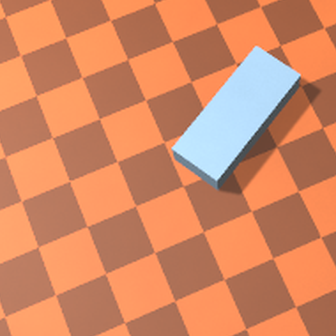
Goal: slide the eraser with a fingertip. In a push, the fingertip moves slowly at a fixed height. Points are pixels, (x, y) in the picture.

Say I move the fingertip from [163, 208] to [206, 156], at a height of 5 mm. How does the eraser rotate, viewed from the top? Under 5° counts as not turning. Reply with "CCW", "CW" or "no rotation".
no rotation
